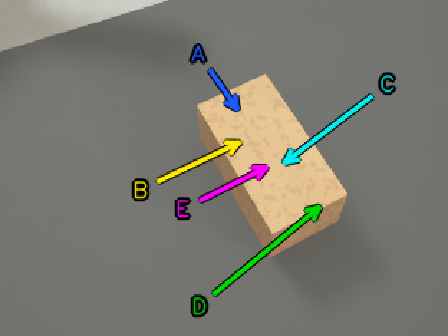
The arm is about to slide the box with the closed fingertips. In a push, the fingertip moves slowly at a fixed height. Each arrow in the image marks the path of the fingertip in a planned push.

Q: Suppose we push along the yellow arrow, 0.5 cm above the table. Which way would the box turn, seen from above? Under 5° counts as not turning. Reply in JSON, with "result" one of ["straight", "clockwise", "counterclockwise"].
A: {"result": "clockwise"}
